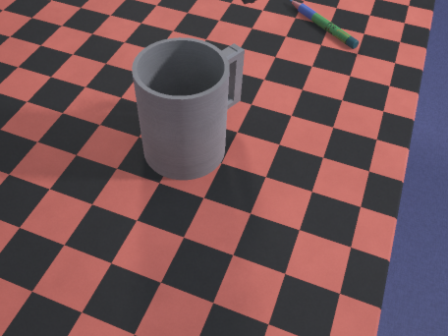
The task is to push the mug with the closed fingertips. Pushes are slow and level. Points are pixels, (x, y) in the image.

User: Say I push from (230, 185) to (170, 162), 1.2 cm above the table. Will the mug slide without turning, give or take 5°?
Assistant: No
